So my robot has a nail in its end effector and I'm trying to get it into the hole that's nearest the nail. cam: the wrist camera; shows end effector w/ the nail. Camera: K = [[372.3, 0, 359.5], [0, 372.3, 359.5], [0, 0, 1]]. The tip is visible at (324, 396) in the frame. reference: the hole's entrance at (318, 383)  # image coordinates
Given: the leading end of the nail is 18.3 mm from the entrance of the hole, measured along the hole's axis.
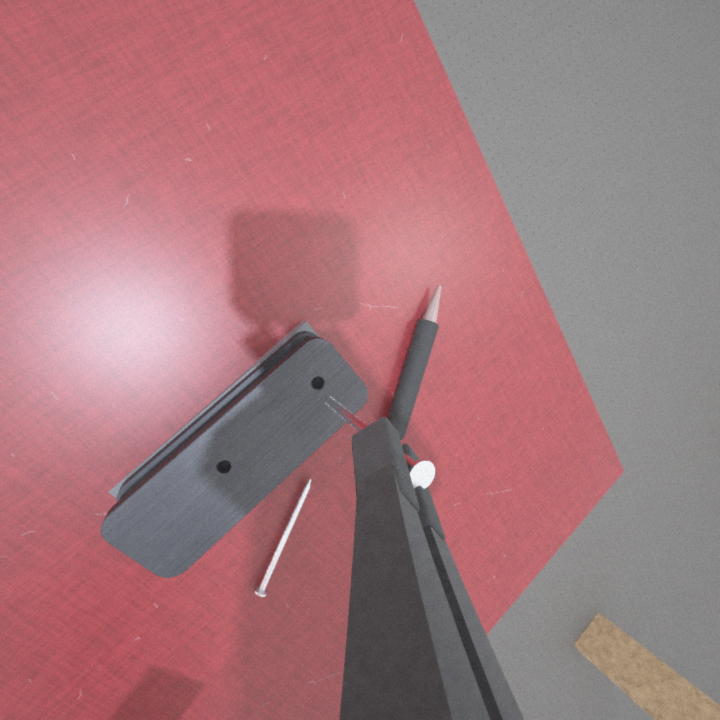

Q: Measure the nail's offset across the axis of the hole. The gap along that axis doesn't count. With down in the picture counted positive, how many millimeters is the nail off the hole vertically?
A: 1 mm

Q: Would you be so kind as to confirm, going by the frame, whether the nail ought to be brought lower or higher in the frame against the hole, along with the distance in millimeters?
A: Higher, 1 mm

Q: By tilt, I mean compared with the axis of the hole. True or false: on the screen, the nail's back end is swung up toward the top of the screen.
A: False

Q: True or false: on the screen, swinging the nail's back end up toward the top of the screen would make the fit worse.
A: False

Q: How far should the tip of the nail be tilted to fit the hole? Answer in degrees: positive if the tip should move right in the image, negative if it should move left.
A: +6°

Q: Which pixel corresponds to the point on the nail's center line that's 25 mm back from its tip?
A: (347, 416)

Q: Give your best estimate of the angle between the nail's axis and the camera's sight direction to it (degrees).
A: 27

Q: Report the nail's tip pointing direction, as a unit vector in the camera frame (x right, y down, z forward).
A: [-0.44, -0.20, 0.88]

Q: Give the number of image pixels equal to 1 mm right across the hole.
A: 2.1

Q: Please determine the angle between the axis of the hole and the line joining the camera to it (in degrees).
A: 19

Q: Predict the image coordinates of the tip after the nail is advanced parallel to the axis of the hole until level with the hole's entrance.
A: (314, 386)
